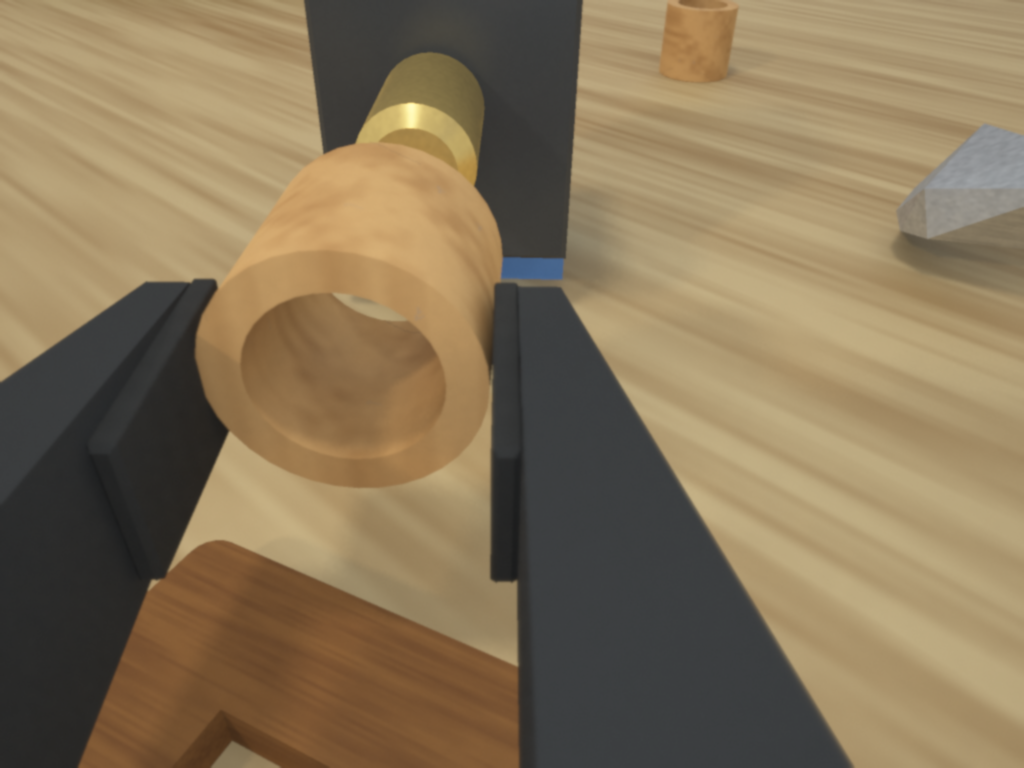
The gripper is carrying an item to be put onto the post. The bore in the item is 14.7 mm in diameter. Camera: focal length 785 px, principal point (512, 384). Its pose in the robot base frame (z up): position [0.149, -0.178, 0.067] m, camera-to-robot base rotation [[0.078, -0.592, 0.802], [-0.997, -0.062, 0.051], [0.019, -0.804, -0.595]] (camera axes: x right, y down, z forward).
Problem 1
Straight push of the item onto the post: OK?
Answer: Yes. It's lined up and straight, so push it straight on.

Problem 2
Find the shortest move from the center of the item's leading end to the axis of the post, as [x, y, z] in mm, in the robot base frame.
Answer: [0.0, 0.0, 0.0]

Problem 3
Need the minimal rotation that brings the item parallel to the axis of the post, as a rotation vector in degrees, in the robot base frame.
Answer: [0, 0, 1]

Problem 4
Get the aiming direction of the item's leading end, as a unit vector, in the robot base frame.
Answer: [1.00, 0.04, 0.00]
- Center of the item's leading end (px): (389, 253)
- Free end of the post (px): (413, 172)
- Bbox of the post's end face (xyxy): [368, 128, 457, 214]
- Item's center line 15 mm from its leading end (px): (357, 342)
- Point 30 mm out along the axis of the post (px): (372, 311)
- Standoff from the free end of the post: 19.7 mm
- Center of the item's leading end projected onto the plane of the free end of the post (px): (413, 172)
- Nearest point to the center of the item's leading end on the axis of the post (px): (389, 253)
